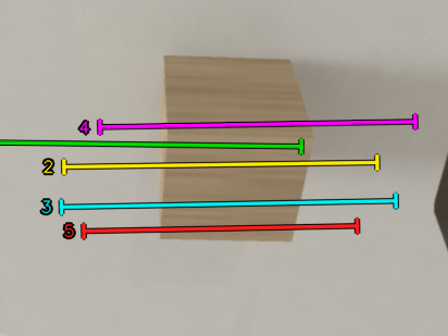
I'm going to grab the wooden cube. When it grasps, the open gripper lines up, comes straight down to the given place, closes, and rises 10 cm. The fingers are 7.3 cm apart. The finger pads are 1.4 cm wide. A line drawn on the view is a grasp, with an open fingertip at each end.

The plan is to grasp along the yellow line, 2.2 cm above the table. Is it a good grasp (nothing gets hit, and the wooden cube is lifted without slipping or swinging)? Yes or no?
Yes
